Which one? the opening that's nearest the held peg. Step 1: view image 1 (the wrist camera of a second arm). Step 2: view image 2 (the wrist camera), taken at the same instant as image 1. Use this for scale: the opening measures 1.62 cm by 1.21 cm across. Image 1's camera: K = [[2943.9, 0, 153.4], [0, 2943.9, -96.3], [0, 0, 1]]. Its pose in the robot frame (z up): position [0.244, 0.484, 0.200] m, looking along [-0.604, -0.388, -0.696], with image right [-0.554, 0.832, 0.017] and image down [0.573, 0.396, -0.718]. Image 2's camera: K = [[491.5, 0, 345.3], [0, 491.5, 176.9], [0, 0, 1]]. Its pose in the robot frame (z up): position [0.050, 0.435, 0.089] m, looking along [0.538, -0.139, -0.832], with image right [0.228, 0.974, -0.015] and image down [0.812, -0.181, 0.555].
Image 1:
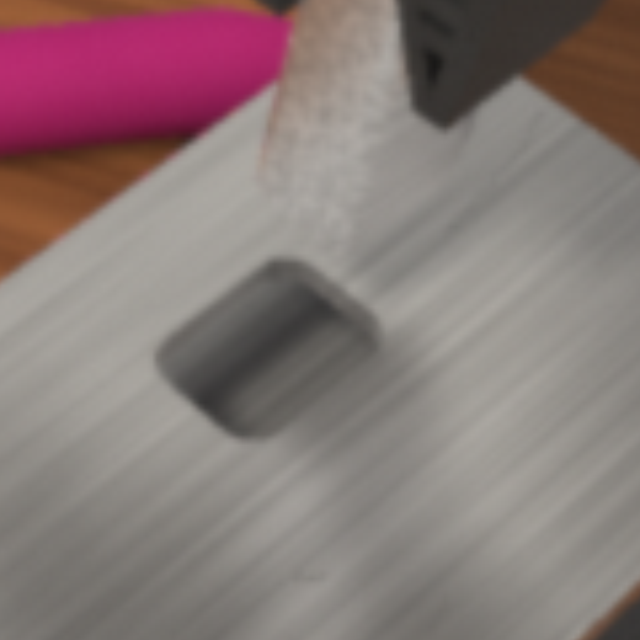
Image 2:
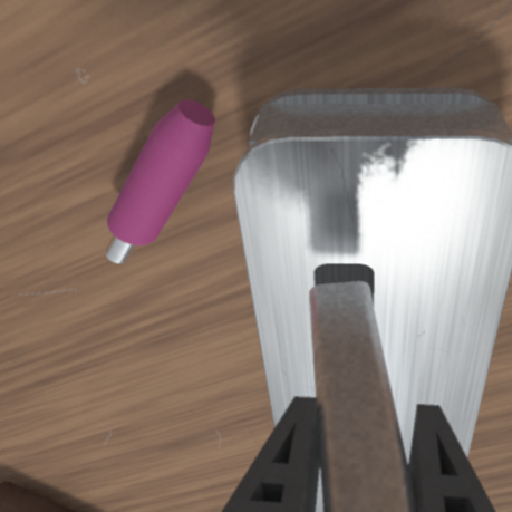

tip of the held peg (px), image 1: (356, 171)
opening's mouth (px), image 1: (270, 346)
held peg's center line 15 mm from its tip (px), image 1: (394, 46)
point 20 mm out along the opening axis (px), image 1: (282, 175)
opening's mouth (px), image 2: (344, 292)
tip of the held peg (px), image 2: (339, 313)
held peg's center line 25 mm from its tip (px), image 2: (360, 464)
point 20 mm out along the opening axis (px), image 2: (342, 382)
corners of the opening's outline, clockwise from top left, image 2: (312, 263), (375, 263), (373, 319), (316, 319)
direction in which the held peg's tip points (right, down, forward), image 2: [-0.11, -0.52, 0.84]
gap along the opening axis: 13 mm
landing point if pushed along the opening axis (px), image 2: (341, 260)
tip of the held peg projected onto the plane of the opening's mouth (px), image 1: (345, 280)
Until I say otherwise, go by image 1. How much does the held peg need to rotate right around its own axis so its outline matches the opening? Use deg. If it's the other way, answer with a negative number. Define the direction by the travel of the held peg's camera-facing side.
0.7
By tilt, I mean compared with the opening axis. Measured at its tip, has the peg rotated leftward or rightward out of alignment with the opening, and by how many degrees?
Leftward, 6.9°
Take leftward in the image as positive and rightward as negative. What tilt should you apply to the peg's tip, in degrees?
-6.9°
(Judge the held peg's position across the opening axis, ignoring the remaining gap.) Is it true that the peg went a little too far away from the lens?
Yes
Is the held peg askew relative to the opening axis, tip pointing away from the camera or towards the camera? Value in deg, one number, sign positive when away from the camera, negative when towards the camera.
3.4
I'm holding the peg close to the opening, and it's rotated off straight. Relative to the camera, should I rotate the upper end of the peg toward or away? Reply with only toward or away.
away
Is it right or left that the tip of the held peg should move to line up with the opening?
left
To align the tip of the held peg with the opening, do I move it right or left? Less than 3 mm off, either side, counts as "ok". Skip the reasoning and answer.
left
